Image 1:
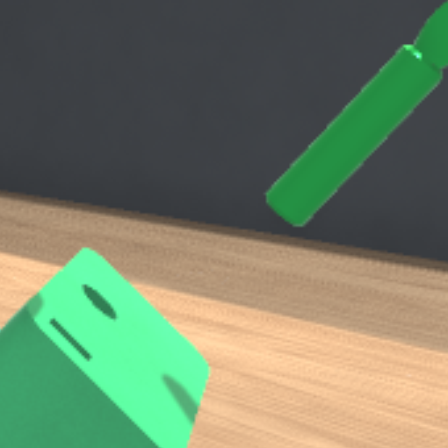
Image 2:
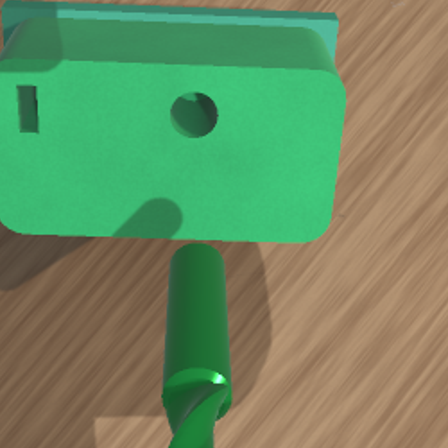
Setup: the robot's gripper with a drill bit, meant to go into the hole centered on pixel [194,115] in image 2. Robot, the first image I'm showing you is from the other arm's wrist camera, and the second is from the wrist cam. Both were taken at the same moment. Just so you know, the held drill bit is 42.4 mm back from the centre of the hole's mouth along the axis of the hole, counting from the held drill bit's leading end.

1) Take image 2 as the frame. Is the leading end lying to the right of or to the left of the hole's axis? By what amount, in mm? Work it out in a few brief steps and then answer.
Leading end at (197, 265), hole at (194, 115)
Gap along the axis ≈ 42.4 mm
Pushed straight in, it lands at (196, 172)
Its miss has a component of 2.2 px to the right
Scale that way ≈ 4.45 px/mm
Offset = 2.2 / 4.45 = 0.5 mm
Final answer: 0.5 mm right
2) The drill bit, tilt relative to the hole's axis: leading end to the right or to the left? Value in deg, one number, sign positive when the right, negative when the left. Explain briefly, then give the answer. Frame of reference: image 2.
Leading end at (197, 265)
50 mm back along its center line: (197, 427)
If it were straight, that would be at (198, 441)
The difference has a component of 1.1 px to the left
At about 7.13 px/mm, that's 1.1 / 7.13 = 0.2 mm
Its back end leans asin(0.2 / 50) = 0° that way
Final answer: 0
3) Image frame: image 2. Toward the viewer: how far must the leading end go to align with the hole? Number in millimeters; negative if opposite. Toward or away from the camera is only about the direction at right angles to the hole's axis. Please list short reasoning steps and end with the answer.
Image 2: leading end at (197, 265), hole at (194, 115)
Image 1: leading end at (280, 213), hole at (99, 302)
Let g be the gap along the axis, d the offset away from image 2's camera, and s the offset to the right in image 2
s ≈ 0.5 mm
In image 2 it looks 27.7 mm out along the axis: 0.35 g + 0.94 d = 27.7
In image 1 it looks 41.4 mm out along the axis: 0.97 g + 0.02 d + 0.26 s = 41.4
Solving: g = 42.3 mm, d = 13.7 mm
Final answer: 13.7
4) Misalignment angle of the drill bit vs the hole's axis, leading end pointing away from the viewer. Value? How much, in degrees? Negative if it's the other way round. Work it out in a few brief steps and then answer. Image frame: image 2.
If it were straight, the drill bit would be seen about 30° from end-on
It's seen about 27° from end-on
Its back end leans 30 - 27 = 3° toward the viewer, so its leading end points away from the viewer
Final answer: 3
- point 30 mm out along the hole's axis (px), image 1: (193, 209)
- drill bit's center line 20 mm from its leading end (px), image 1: (345, 144)
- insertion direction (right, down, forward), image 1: [-0.64, 0.71, 0.28]
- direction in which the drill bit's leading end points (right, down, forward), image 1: [-0.61, 0.75, 0.28]
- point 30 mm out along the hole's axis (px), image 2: (194, 171)
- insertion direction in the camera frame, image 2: [0.00, -0.52, 0.86]
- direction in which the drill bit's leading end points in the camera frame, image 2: [0.00, -0.48, 0.88]
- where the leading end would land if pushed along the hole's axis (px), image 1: (144, 344)
